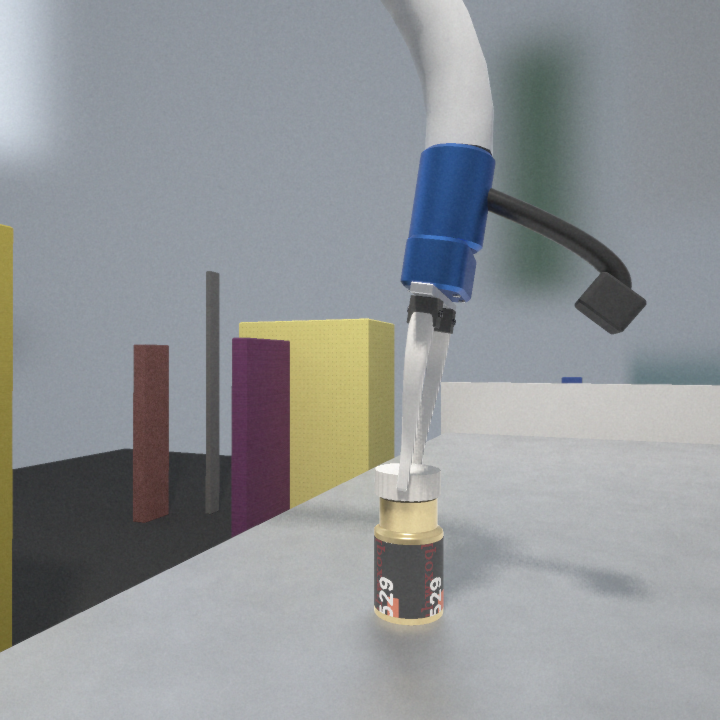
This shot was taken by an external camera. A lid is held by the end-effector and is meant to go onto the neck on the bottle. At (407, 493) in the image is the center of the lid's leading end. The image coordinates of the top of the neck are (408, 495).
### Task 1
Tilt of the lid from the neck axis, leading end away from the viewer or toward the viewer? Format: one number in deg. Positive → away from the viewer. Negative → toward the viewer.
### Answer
0
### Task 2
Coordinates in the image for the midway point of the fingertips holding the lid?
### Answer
(408, 483)
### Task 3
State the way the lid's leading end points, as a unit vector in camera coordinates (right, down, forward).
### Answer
[-0.01, 1.00, 0.00]
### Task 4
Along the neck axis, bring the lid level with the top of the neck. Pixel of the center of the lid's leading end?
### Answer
(407, 495)
